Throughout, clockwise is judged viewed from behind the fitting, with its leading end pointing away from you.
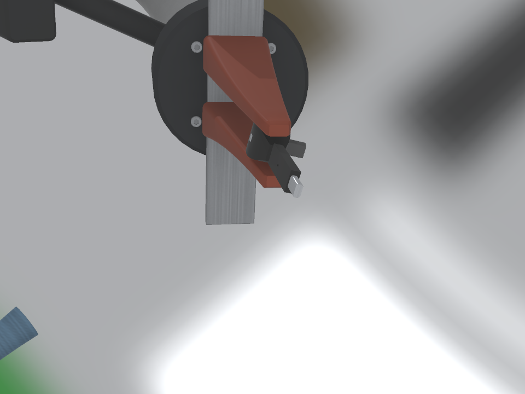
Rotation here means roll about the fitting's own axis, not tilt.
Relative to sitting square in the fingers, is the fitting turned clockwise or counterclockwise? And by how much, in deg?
13 degrees counterclockwise
